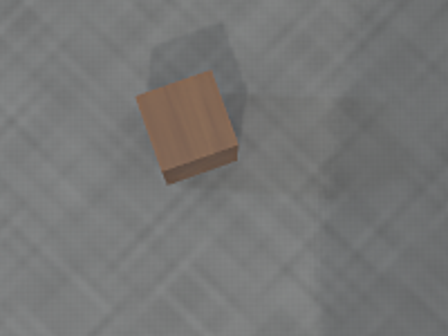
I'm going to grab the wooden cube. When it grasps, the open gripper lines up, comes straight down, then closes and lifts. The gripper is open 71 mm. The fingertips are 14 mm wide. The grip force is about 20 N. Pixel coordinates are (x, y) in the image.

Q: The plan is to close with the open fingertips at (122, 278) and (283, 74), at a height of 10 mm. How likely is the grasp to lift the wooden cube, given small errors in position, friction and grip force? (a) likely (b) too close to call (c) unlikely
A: b
